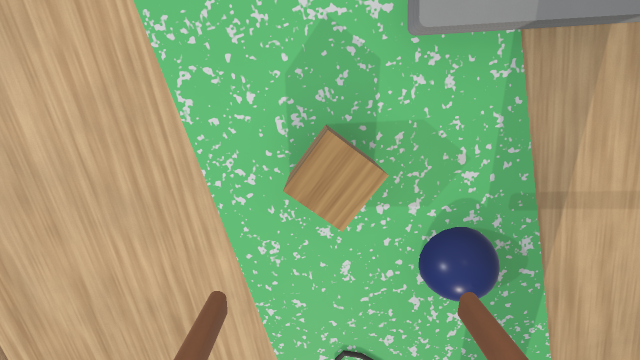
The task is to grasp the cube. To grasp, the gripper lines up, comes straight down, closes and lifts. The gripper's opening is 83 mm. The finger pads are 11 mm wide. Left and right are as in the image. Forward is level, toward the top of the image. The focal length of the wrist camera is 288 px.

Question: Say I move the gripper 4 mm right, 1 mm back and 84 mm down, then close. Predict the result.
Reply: It slips out as the fingers close.

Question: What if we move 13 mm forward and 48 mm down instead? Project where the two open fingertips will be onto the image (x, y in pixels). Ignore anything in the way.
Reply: (253, 218) and (417, 219)

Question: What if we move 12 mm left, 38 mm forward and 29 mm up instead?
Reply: (119, 249) and (485, 251)

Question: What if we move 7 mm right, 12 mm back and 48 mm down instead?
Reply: (269, 263) and (425, 264)

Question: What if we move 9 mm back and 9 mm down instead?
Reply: (236, 309) and (444, 309)

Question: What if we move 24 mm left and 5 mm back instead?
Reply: (162, 317) and (391, 318)

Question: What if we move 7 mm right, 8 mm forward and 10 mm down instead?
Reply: (250, 268) and (465, 269)

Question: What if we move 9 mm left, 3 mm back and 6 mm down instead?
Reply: (208, 301) and (425, 302)

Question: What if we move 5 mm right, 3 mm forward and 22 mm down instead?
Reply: (254, 262) and (447, 263)
